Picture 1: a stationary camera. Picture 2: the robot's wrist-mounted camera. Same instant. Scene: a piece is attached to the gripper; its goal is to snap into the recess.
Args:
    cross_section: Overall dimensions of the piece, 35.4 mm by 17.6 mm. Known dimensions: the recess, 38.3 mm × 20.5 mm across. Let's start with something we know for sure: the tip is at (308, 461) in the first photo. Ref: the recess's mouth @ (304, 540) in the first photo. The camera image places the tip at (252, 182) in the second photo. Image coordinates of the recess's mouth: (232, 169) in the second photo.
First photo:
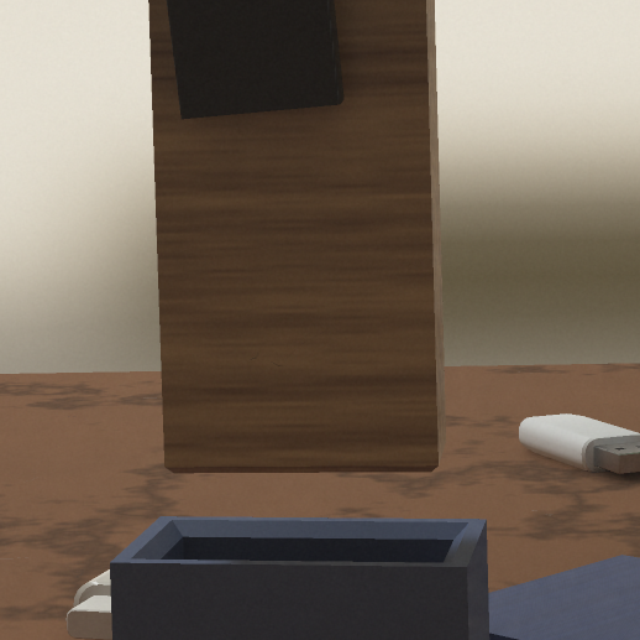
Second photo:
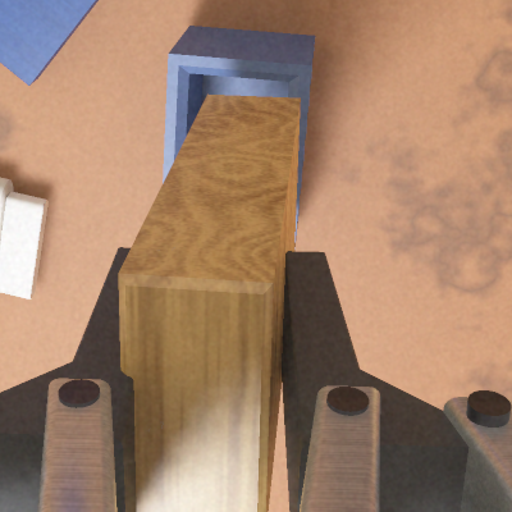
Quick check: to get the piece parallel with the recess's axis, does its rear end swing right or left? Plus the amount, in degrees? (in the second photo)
0°
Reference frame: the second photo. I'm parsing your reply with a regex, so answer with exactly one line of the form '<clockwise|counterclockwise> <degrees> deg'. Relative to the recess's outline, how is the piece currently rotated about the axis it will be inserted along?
counterclockwise 3 deg
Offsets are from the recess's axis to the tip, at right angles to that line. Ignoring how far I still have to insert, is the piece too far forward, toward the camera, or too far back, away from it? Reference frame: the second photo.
It's too far forward.
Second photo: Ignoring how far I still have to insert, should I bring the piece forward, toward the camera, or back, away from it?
I should bring it back.
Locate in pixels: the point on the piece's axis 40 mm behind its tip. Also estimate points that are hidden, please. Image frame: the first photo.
(299, 158)
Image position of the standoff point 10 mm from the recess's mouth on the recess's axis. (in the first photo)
(302, 466)
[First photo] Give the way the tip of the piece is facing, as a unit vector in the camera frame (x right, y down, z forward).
[0.03, 1.00, 0.06]
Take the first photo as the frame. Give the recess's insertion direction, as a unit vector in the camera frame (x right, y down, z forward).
[0.03, 1.00, 0.06]
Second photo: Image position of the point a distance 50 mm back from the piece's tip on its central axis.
(223, 297)
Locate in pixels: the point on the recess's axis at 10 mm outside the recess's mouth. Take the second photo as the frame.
(226, 185)
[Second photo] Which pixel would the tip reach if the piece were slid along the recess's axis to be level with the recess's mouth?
(256, 163)
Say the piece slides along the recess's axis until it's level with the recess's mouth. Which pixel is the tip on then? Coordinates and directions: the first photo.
(311, 548)
